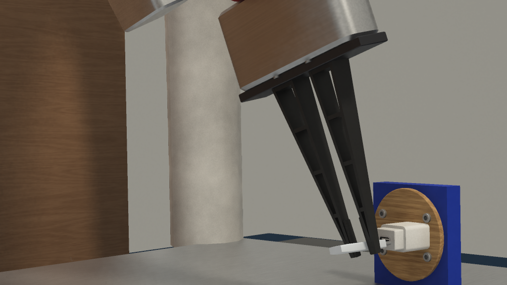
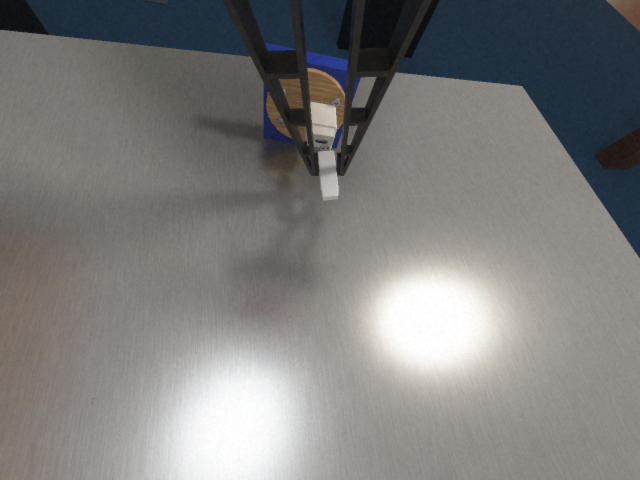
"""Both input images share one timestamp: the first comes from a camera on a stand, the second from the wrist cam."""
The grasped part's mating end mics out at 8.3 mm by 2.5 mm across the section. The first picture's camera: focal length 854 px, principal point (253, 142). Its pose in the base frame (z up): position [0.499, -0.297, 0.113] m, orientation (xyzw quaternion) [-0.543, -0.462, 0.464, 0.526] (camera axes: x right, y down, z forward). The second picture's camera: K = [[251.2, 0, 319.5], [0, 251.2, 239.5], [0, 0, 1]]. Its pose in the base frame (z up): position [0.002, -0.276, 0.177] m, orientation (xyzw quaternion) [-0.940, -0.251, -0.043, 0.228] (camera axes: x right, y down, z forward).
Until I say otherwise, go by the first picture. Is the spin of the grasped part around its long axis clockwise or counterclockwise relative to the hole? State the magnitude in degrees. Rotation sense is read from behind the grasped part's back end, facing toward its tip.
13° counterclockwise
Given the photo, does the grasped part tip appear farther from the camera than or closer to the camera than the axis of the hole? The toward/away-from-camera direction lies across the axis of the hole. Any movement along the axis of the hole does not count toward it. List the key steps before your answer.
The first picture: tip at (386, 243), hole at (384, 239)
The second picture: tip at (325, 146), hole at (320, 141)
Let g be the gap along the axis, d the offset away from the first picture's camera, and s the offset downward in the first picture
s ≈ 2.9 mm
In the first picture it looks -1.1 mm out along the axis: 0.71 g + 0.7 d = -1.1
In the second picture it looks 3.4 mm across the axis (right is positive): -1.0 d - 0.03 s = 3.4
Solving: g = 1.9 mm, d = -3.5 mm
So: Closer
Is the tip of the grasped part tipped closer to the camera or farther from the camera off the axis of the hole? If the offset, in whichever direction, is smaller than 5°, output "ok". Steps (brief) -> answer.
If it were straight, the grasped part would be seen about 45° from end-on
It's seen about 42° from end-on
Its back end leans 45 - 42 = 3° closer to the camera, so its tip points farther from the camera
So: ok
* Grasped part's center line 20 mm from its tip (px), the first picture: (365, 246)
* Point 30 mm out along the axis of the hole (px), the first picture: (350, 243)
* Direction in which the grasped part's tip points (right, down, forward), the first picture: [0.77, -0.01, 0.64]
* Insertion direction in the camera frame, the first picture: [0.81, -0.02, 0.59]
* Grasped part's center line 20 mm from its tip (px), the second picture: (327, 167)
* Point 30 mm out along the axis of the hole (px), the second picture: (321, 173)
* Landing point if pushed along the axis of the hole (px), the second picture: (325, 144)
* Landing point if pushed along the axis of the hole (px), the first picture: (388, 243)
